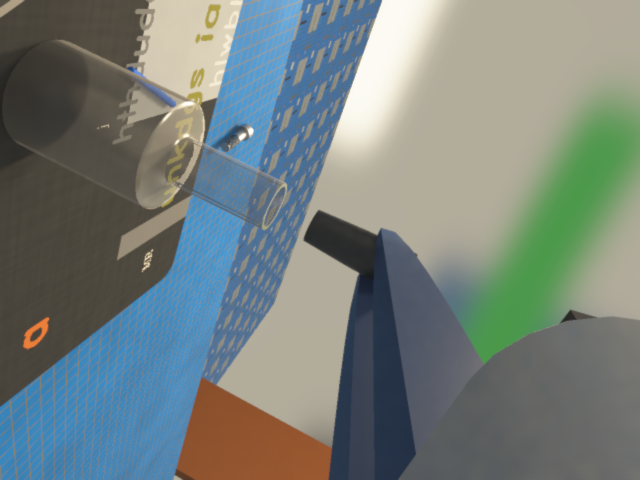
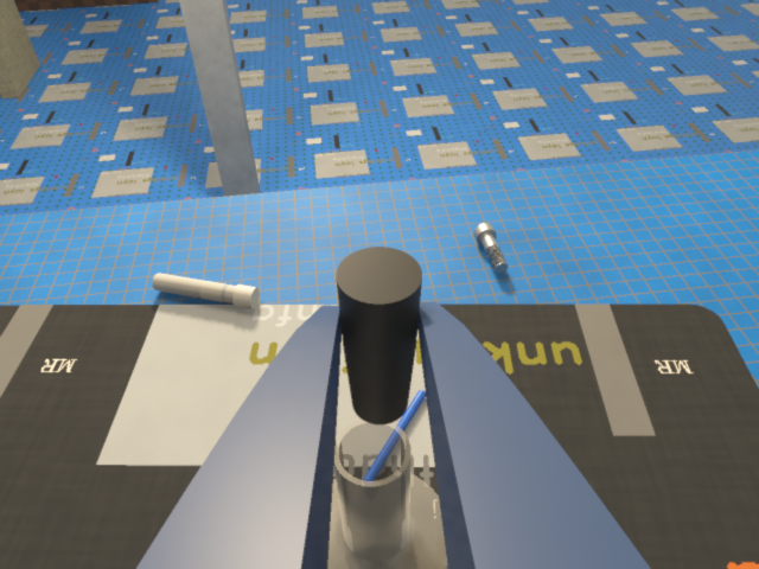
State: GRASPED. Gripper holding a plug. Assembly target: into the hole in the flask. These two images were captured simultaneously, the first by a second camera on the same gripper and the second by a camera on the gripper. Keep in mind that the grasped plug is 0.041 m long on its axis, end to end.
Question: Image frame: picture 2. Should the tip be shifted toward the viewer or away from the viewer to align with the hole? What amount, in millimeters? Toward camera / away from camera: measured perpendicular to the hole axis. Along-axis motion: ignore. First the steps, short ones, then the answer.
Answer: Picture 2: tip at (380, 401), hole at (371, 450)
Picture 1: tip at (311, 225), hole at (274, 206)
Let g be the gap along the axis, d the offset away from picture 2's camera, and s the offset to the right in picture 2
s ≈ 2.6 mm
In picture 2 it looks 11.3 mm out along the axis: 0.53 g + 0.85 d - 0.01 s = 11.3
In picture 1 it looks 15.7 mm out along the axis: 0.98 g + 0.19 d + 0.11 s = 15.7
Solving: g = 15.0 mm, d = 4.0 mm
=> toward, 4.0 mm
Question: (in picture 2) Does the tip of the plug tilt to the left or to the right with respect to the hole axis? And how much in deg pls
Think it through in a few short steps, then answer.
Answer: Tip at (380, 401)
30 mm back along its center line: (379, 313)
If it were straight, that would be at (376, 314)
The difference has a component of 2.7 px to the right
At about 4.82 px/mm, that's 2.7 / 4.82 = 0.6 mm
Its rear end leans asin(0.6 / 30) = 1° that way, so its tip points to the left
=> left, 1 degree
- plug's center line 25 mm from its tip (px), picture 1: (369, 254)
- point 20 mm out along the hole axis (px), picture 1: (321, 229)
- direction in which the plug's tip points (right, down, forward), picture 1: [-0.89, -0.45, 0.10]
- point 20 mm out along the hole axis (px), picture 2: (369, 402)
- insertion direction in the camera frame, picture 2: [0.02, 0.73, 0.68]
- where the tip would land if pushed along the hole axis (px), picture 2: (381, 436)
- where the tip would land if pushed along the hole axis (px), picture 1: (277, 208)
